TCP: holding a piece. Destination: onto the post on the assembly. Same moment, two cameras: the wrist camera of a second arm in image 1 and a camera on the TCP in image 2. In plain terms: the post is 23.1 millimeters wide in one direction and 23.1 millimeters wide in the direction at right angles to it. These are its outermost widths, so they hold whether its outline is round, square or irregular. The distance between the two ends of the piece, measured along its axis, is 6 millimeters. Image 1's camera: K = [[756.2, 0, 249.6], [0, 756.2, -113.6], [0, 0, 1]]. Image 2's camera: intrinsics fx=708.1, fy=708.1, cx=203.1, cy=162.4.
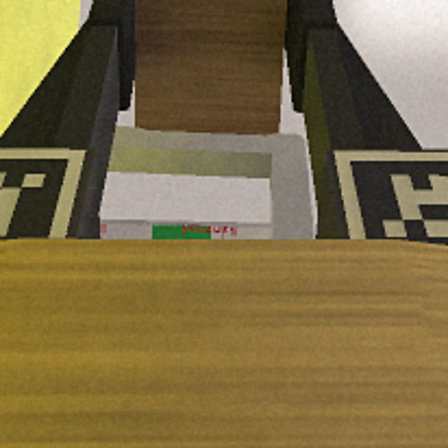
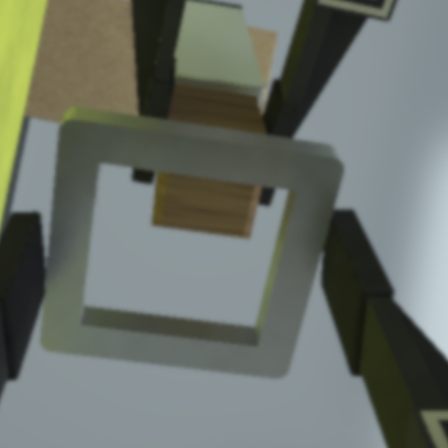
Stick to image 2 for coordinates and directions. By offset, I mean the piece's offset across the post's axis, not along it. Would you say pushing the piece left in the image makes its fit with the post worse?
Yes

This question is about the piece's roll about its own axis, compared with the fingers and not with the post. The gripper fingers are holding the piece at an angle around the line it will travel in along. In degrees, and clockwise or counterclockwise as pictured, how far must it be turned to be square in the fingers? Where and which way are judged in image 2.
9 degrees, counterclockwise

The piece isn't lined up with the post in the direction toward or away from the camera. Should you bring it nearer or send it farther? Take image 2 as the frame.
Farther
